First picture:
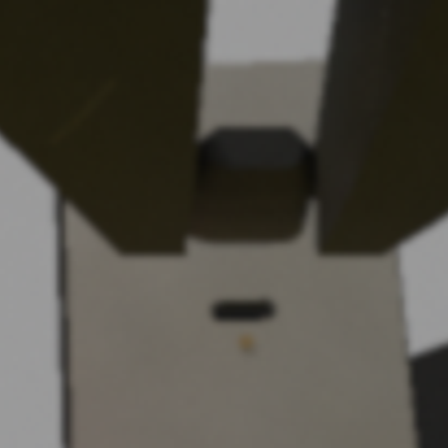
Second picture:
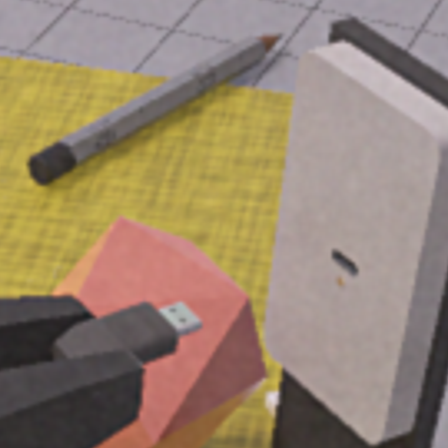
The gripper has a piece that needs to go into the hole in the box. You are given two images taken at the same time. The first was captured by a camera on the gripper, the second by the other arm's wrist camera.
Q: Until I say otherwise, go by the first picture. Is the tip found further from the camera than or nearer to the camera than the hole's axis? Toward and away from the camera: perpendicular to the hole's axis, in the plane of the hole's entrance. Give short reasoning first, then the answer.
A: The first picture: tip at (241, 237), hole at (243, 310)
The second picture: tip at (191, 315), hole at (344, 262)
Let g be the gap along the axis, d the offset away from the first picture's camera, and s the offset to the right in the first picture
s ≈ -1.6 mm
In the first picture it looks 8.1 mm out along the axis: 0.31 g + 0.95 d + 0.01 s = 8.1
In the second picture it looks 31.0 mm out along the axis: 0.82 g - 0.45 d - 0.37 s = 31.0
Solving: g = 35.4 mm, d = -3.0 mm
So: nearer
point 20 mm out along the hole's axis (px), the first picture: (251, 260)
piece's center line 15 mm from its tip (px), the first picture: (247, 193)
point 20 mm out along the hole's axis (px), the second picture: (264, 288)
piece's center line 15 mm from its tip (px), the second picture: (126, 339)
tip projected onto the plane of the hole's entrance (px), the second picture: (336, 268)
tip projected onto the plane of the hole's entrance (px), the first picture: (228, 330)
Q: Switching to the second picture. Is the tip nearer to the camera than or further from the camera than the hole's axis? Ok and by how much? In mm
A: further, 3.3 mm
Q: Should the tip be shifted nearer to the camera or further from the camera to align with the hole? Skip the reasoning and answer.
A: nearer
